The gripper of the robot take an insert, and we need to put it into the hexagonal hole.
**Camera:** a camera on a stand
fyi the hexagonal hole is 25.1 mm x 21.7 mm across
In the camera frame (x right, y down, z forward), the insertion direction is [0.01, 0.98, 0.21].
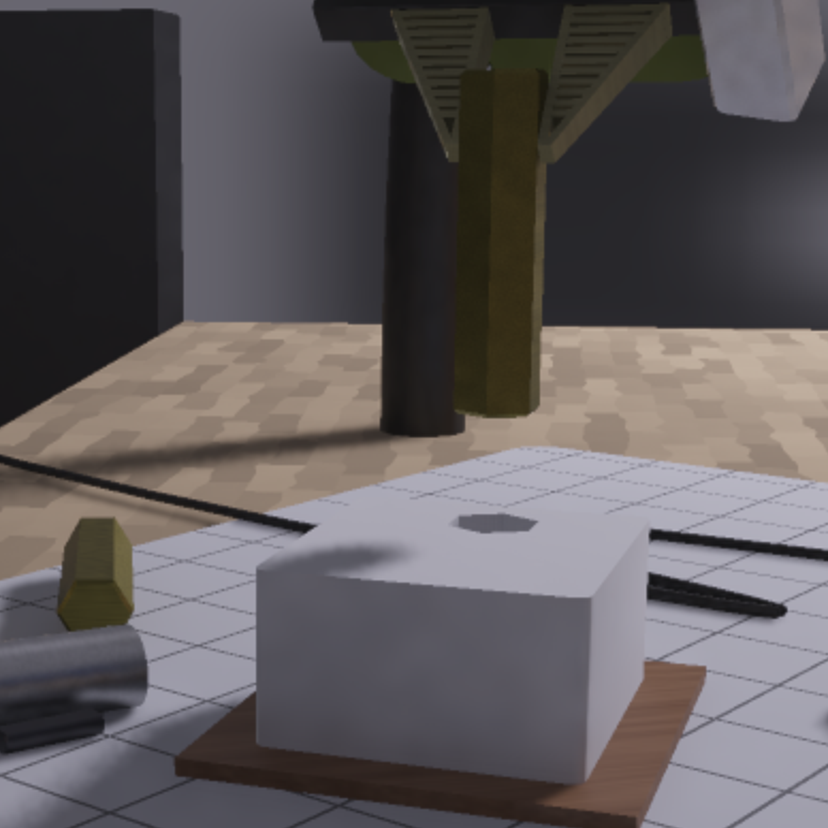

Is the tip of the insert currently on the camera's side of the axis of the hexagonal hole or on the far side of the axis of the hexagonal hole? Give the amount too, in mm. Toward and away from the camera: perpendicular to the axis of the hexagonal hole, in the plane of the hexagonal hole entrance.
Unclear from this view: probably between 5.0 mm to the camera's side and 6.0 mm to the far side. I'd look again from closer, or from another side.

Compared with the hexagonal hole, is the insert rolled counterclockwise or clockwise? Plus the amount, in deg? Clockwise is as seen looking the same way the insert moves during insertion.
0°

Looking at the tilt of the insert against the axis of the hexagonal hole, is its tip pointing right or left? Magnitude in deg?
0°

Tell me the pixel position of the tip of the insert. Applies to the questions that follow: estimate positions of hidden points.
(496, 412)

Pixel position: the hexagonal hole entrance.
(493, 523)

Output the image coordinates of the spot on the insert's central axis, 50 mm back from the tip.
(501, 217)

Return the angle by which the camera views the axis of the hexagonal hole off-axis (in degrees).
77°

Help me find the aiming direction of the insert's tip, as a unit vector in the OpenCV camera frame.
[0.01, 0.98, 0.21]

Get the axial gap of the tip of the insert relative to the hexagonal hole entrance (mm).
29.2 mm

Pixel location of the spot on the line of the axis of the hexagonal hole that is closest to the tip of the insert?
(495, 413)
